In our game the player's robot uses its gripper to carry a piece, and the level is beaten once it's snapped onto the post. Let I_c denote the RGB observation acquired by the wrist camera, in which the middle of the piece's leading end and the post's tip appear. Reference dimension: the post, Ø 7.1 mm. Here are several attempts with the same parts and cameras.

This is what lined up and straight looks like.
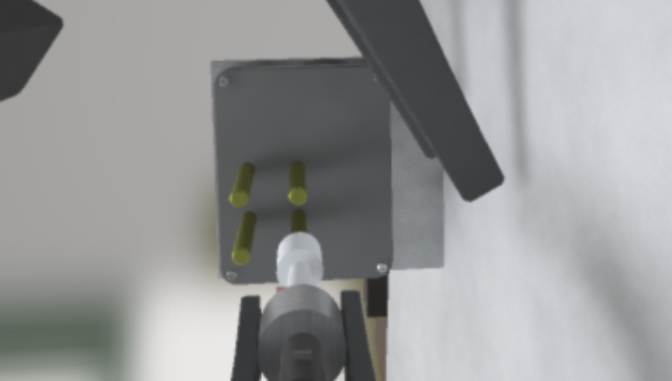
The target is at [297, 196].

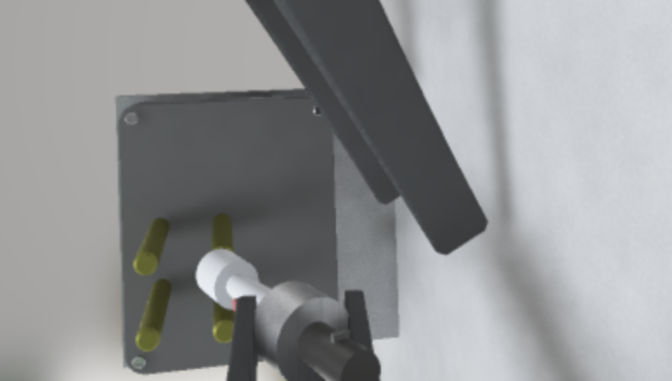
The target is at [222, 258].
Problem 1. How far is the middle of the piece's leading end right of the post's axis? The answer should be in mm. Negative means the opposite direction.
-1.4

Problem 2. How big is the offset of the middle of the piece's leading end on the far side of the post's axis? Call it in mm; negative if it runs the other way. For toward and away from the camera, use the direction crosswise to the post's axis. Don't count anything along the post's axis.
0.0

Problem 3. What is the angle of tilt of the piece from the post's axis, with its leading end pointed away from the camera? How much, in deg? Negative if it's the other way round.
0

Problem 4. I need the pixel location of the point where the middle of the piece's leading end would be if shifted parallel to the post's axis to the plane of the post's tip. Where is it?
[217, 258]

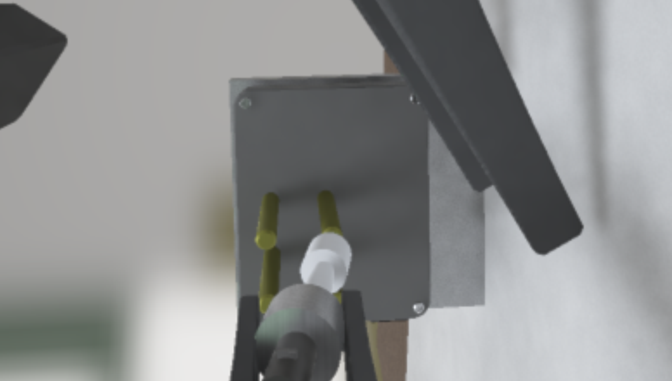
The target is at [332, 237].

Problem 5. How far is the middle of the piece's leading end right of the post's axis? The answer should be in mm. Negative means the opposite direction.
-1.7

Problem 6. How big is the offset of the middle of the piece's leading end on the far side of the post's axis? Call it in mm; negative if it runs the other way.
-6.1

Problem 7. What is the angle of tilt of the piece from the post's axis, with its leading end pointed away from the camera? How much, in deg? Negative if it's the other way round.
2

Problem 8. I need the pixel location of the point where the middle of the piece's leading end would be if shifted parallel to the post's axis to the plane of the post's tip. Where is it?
[324, 221]

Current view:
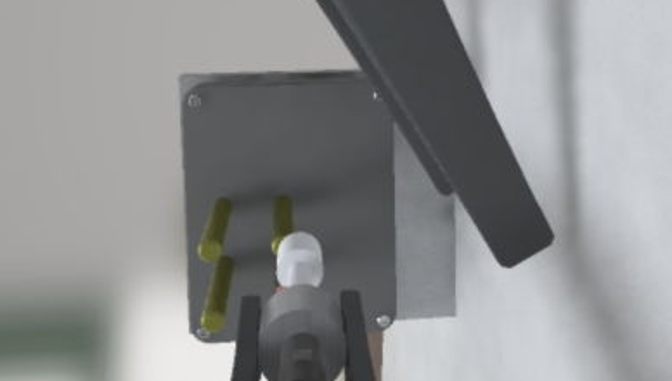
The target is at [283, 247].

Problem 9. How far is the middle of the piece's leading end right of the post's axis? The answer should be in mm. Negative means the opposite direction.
4.8

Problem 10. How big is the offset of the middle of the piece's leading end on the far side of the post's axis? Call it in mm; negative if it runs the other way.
-1.8

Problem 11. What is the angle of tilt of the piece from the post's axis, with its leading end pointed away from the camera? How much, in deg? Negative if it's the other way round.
0

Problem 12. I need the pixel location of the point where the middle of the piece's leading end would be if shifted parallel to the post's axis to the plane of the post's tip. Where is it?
[298, 240]

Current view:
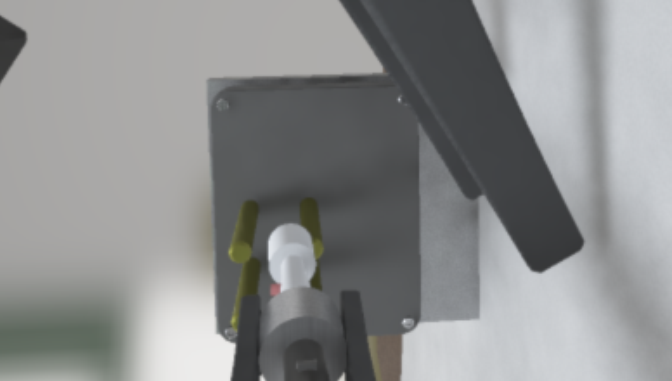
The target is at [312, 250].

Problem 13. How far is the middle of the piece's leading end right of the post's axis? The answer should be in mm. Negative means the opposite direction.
-6.7

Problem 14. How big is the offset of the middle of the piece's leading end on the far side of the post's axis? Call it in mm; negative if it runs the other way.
-7.0

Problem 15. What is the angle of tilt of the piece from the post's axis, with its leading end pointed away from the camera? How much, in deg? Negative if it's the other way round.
-4

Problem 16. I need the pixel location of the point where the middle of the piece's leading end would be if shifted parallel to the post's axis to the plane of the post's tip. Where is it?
[290, 229]

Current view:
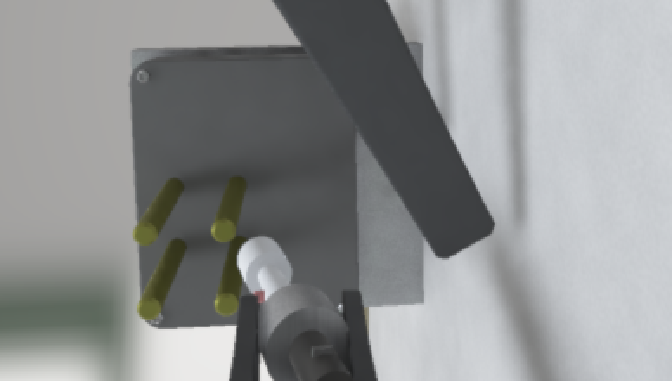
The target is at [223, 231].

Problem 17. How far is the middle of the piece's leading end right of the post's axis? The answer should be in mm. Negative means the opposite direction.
11.7

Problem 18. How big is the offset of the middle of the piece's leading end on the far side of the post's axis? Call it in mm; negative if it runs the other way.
5.1

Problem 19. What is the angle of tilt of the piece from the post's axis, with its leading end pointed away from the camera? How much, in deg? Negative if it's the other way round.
5

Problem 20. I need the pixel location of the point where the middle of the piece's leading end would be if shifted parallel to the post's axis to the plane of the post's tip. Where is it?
[259, 255]

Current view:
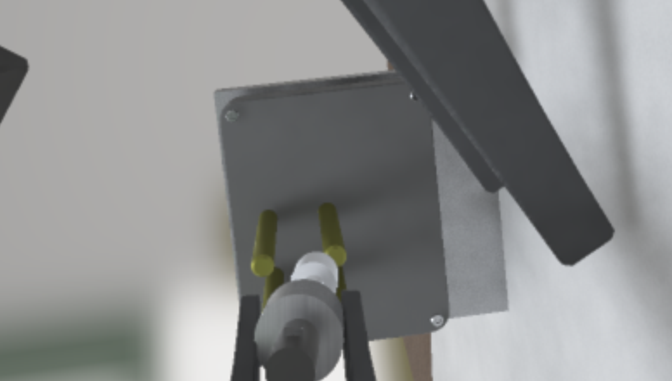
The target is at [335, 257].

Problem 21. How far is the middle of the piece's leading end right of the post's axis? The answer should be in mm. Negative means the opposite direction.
-6.3

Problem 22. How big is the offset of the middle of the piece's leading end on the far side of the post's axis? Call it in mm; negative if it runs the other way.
0.1

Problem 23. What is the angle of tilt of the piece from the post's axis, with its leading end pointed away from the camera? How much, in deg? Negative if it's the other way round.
9

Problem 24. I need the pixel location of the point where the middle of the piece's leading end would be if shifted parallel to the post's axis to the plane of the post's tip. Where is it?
[315, 261]

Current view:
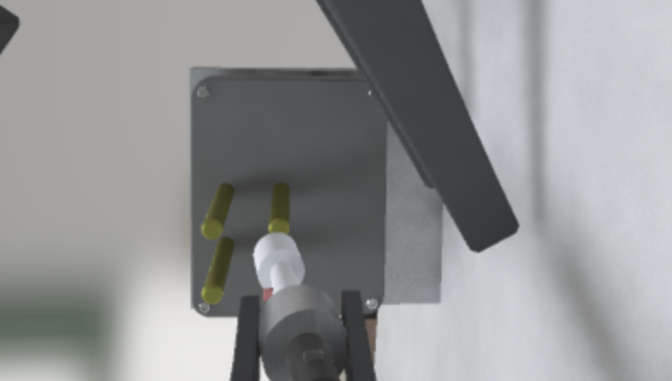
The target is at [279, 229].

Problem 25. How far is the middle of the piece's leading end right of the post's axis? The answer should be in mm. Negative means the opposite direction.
-0.6

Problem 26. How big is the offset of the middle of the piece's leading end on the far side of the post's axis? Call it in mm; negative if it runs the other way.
-3.0

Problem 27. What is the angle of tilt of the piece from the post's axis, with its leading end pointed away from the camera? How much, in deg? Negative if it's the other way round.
1

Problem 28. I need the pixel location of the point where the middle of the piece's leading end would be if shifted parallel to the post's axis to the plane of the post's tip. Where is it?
[277, 220]
